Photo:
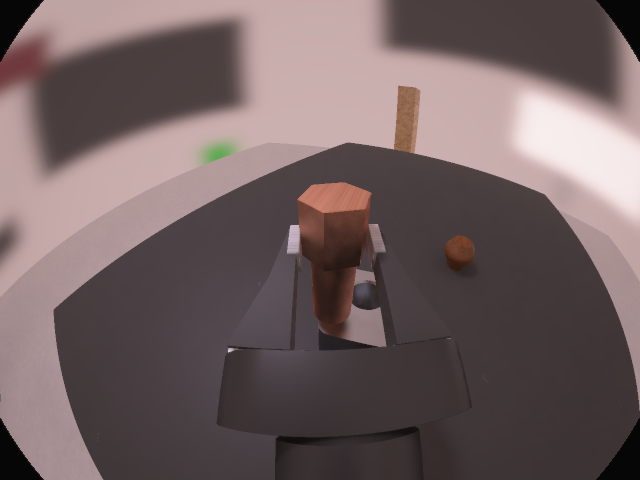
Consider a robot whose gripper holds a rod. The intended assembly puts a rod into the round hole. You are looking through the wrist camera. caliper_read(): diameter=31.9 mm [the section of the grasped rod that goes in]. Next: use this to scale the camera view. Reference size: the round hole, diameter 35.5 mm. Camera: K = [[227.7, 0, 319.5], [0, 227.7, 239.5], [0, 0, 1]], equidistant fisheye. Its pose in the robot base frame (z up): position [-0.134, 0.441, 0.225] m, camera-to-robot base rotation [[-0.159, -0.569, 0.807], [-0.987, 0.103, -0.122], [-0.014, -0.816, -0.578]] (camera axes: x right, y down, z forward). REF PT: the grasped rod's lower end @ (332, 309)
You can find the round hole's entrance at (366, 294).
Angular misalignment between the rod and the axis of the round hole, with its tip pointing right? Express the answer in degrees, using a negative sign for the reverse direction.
0
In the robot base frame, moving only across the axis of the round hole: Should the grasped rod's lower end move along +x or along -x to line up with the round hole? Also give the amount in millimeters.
20 mm +x
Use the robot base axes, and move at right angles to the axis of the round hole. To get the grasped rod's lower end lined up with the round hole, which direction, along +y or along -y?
-y
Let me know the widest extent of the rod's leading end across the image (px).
37
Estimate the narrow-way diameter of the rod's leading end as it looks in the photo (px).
29
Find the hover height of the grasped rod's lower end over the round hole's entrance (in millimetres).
12
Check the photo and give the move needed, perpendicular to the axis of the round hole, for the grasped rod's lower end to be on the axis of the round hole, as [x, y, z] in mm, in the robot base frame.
[20.0, -39.3, 0.0]
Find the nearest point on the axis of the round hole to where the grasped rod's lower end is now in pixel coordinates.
(368, 286)
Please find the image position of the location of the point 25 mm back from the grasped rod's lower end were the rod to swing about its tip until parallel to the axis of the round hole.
(332, 289)
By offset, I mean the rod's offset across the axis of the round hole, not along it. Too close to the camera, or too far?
Too close.
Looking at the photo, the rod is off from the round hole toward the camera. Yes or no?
Yes
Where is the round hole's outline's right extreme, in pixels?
(384, 295)
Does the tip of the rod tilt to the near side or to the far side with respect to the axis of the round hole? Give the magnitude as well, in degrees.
0 degrees
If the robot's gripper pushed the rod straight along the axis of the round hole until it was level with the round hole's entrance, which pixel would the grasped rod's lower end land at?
(331, 316)
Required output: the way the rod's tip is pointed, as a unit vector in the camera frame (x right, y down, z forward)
[0.01, 0.82, 0.58]
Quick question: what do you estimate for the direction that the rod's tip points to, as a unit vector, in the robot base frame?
[0.00, 0.00, -1.00]
